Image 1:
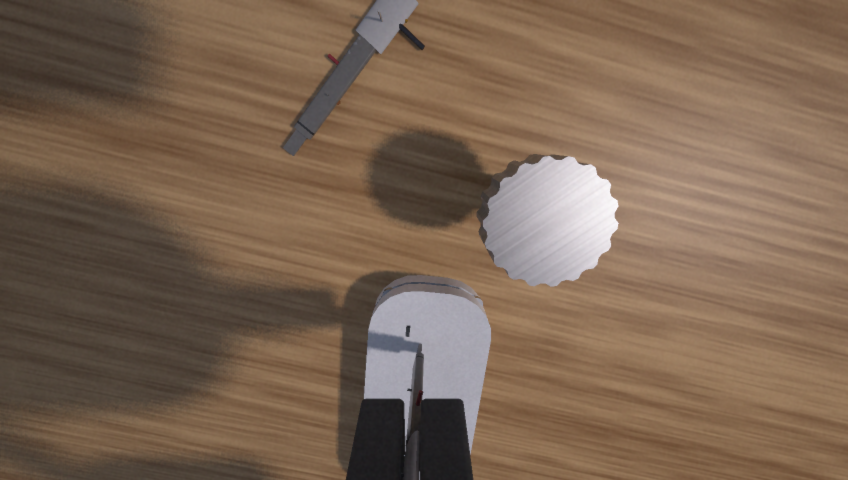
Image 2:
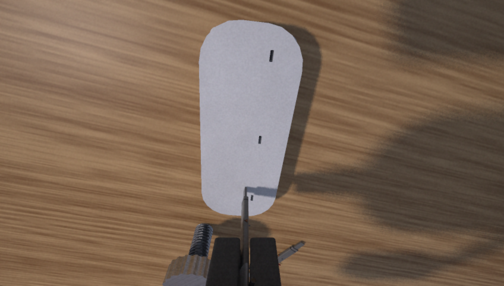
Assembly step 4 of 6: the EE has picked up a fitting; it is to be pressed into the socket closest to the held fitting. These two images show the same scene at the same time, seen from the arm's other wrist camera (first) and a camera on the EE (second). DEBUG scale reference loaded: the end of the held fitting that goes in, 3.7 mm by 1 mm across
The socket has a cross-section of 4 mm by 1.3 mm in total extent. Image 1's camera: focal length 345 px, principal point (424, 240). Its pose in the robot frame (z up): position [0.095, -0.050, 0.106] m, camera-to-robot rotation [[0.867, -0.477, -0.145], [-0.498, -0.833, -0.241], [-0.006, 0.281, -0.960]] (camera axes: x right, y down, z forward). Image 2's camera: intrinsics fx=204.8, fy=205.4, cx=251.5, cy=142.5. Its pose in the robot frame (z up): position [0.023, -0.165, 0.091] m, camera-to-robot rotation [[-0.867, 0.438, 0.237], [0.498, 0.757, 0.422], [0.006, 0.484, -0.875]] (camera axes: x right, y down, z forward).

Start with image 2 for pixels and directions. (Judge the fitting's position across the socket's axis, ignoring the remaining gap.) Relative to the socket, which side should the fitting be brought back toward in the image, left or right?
Right

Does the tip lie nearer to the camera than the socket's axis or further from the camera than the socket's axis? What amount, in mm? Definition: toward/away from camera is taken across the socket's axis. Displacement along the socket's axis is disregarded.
6.0 mm nearer

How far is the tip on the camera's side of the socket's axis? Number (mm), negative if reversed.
6.0

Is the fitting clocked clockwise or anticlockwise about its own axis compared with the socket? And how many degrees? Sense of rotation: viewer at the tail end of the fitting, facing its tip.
8° clockwise

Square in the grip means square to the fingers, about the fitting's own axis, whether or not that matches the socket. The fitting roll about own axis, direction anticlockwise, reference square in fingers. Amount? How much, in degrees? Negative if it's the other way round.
-13

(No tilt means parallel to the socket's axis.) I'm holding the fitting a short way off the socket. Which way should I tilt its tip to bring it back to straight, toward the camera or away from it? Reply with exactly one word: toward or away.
away

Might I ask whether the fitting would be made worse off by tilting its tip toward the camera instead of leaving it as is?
Yes
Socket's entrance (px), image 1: (407, 331)
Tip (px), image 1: (419, 348)
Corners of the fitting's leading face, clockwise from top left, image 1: (419, 342), (422, 343), (419, 353), (416, 353)
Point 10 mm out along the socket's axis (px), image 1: (406, 349)
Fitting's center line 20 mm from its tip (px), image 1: (416, 389)
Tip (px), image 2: (245, 189)
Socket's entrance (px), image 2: (252, 197)
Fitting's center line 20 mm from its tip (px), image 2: (244, 223)
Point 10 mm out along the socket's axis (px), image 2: (252, 212)
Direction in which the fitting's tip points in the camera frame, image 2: [-0.02, -0.53, 0.85]
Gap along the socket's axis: 0.2 mm
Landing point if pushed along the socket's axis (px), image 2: (245, 189)
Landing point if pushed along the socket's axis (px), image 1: (419, 348)

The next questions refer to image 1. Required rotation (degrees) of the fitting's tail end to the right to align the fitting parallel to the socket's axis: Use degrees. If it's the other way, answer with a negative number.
1
